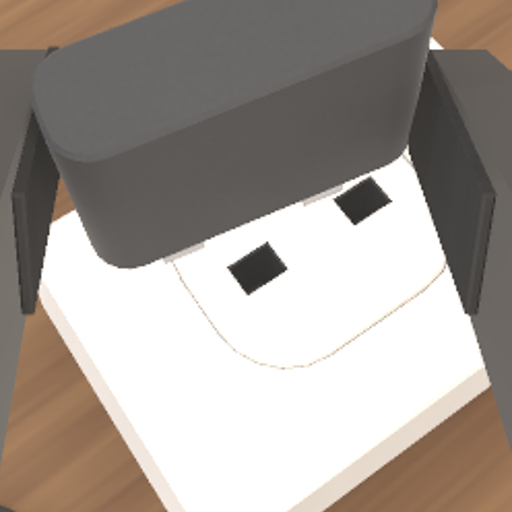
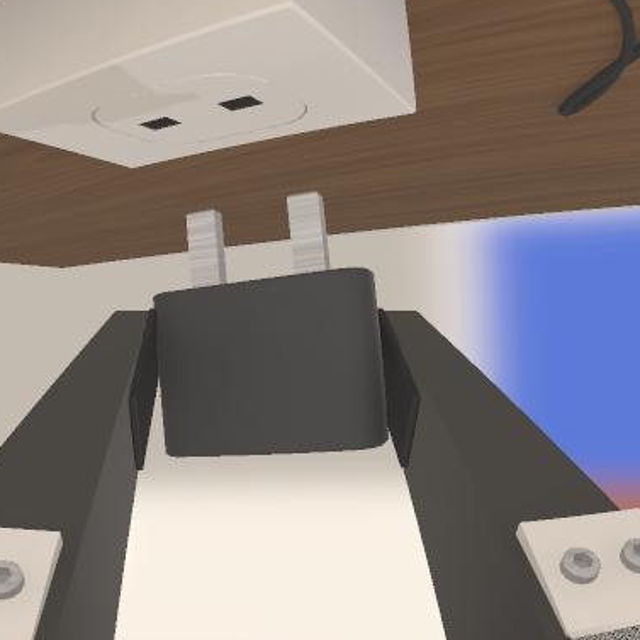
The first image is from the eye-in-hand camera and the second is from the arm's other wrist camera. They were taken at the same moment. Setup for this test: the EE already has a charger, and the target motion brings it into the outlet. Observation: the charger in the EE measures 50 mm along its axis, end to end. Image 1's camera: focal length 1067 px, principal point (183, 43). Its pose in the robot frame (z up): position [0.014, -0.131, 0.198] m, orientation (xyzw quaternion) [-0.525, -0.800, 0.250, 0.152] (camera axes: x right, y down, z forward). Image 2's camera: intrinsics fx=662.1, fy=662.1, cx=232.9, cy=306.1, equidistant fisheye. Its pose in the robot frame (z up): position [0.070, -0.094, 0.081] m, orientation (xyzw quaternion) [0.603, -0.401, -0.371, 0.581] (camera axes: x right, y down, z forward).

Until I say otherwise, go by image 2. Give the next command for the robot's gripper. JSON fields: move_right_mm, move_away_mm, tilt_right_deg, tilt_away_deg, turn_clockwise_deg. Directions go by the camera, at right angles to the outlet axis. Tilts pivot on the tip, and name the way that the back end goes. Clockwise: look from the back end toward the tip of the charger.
{"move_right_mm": -11.2, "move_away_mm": 7.1, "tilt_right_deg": -4, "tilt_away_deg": 2, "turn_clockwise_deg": -12}
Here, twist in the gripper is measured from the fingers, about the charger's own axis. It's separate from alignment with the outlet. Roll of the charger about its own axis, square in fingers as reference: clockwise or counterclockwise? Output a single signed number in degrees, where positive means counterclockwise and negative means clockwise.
+21.8
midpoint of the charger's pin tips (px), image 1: (249, 216)
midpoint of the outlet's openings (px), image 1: (310, 233)
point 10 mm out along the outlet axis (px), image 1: (316, 208)
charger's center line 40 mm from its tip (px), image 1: (238, 83)
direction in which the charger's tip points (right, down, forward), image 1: [0.09, 0.52, 0.85]
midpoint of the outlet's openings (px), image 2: (198, 113)
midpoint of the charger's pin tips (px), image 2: (252, 203)
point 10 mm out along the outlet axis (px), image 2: (198, 156)
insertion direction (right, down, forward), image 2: [-0.02, -1.00, 0.05]
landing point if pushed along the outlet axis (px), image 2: (250, 101)
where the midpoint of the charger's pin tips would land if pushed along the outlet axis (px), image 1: (245, 273)
